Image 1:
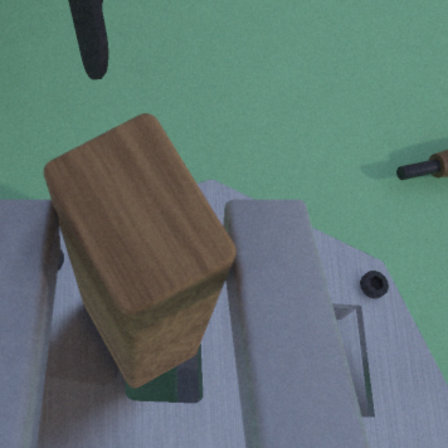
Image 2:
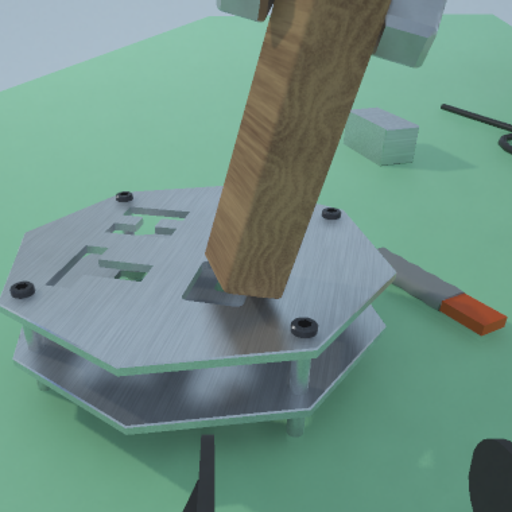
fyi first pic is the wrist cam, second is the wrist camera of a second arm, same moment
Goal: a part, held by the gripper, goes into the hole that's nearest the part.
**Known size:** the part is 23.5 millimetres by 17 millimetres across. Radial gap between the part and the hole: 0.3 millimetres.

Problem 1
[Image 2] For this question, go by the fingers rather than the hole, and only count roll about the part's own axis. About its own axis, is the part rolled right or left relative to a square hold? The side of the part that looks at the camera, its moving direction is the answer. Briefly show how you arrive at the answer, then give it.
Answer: Across its leading end, its midline runs from [214, 272] to [267, 279]
Square in the fingers, that would run from [214, 266] to [268, 285]
So it's rolled about 29° right
Answer: Right
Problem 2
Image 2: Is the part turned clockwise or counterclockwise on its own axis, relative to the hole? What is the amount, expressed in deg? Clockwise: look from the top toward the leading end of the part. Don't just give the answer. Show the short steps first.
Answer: Across its leading end, its midline runs from [214, 272] to [267, 279]
Matched to the hole, that would run from [214, 266] to [268, 285]
So it's rolled about 29° counterclockwise
Answer: 29° counterclockwise
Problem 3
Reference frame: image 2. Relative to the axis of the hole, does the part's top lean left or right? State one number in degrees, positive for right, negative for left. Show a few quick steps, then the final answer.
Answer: Leading end at [241, 275]
50 mm back along its center line: [301, 86]
If it were straight, that would be at [243, 81]
The difference has a component of 59.5 px right
At about 4.4 px/mm, that's 59.5 / 4.4 = 13.5 mm
Its top leans asin(13.5 / 50) = 16° that way, so its leading end points left
Answer: 16
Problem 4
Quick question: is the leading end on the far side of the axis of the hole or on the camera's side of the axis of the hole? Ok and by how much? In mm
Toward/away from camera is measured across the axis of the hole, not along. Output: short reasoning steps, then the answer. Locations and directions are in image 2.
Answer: Image 2: leading end at [241, 275], hole at [221, 282]
Image 1: leading end at [139, 324], hole at [163, 348]
Let g be the gap along the axis, d the offset away from image 2's camera, and s the offset to the right in image 2
s ≈ 5.6 mm
In image 2 it looks 1.6 mm out along the axis: 0.87 g + 0.49 d - 0.01 s = 1.6
In image 1 it looks -7.2 mm across the axis (right is positive): 0.84 d - 0.55 s = -7.2
Solving: g = 4.7 mm, d = -4.9 mm
Answer: 4.9 mm to the camera's side
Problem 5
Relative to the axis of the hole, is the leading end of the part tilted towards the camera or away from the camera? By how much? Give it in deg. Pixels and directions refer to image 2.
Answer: 4° towards
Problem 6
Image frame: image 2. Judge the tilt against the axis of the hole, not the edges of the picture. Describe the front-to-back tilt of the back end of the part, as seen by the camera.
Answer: Leaning away from the camera
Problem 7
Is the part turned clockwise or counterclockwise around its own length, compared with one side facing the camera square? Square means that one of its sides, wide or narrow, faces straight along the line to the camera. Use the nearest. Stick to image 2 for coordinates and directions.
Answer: Counterclockwise
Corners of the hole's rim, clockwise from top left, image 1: [124, 294], [199, 299], [203, 403], [125, 400]
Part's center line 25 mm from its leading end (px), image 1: [139, 300]
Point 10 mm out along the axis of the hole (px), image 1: [176, 335]
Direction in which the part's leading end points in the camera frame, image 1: [0.00, 0.28, 0.96]
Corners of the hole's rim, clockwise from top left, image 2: [203, 260], [259, 266], [242, 307], [179, 299]
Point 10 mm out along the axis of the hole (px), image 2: [221, 250]
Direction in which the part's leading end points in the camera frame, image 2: [-0.25, 0.83, 0.50]
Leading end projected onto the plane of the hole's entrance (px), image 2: [241, 290]
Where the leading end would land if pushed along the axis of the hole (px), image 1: [134, 331]
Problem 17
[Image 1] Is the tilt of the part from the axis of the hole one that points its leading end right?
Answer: Yes
